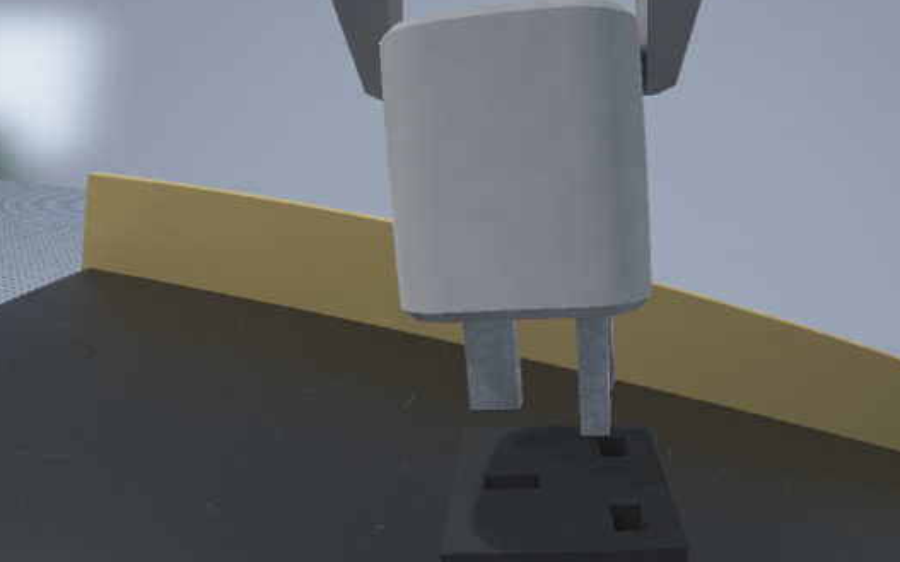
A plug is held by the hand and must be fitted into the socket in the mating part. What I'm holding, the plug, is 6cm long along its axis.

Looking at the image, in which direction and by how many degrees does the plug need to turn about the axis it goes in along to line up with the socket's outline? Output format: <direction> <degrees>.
counterclockwise 8

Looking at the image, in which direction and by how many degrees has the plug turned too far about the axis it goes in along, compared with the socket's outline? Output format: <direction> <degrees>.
clockwise 8

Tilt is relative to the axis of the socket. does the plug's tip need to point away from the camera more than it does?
yes

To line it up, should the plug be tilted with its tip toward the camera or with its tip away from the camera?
Tilt it 6° with its tip away from the camera.

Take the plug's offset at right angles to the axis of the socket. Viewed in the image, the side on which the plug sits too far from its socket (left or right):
Left

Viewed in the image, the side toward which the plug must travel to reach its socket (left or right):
Right

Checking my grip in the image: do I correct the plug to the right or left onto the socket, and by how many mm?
Right, 2.7 mm

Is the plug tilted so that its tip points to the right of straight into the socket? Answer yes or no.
yes

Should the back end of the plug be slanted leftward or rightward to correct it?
It should be slanted rightward.

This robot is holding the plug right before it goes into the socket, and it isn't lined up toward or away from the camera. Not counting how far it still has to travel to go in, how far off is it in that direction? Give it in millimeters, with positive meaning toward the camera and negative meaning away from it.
-8.9 mm
